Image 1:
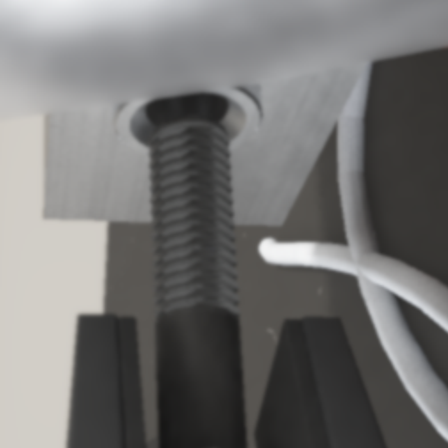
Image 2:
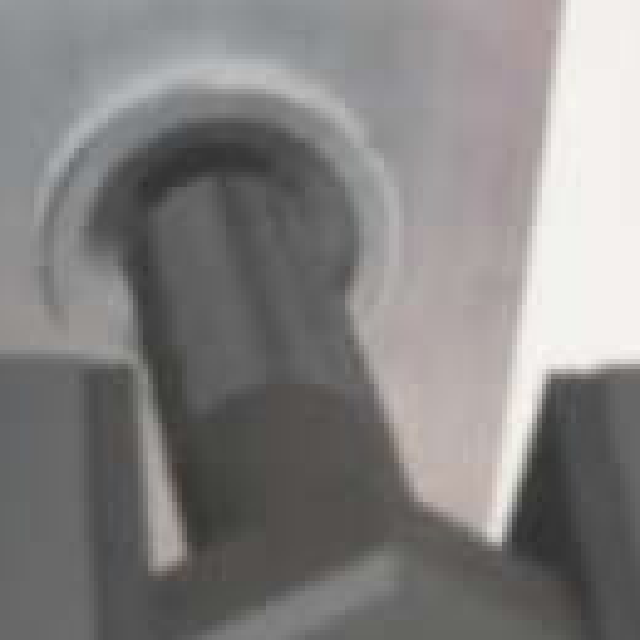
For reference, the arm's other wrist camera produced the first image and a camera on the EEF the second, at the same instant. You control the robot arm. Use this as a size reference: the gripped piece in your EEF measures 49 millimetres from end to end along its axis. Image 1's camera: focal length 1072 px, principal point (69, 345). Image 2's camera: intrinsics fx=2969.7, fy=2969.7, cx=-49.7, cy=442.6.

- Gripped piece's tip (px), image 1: (188, 136)
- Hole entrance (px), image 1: (187, 123)
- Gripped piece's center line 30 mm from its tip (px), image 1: (199, 367)
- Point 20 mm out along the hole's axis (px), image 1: (194, 272)
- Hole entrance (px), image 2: (220, 251)
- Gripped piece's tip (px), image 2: (223, 262)
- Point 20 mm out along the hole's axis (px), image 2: (269, 420)
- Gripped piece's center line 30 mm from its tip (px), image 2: (303, 540)
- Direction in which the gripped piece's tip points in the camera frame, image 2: [-0.03, -0.43, 0.90]
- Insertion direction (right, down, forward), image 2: [-0.03, -0.43, 0.90]
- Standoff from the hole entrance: 0.0018 m
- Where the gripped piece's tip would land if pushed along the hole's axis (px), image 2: (219, 249)
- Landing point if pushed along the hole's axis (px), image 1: (187, 124)

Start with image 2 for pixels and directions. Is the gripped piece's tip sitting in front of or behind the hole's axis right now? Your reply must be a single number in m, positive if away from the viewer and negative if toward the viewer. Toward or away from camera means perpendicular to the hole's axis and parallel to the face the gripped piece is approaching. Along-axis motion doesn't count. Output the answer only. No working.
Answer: -0.0001
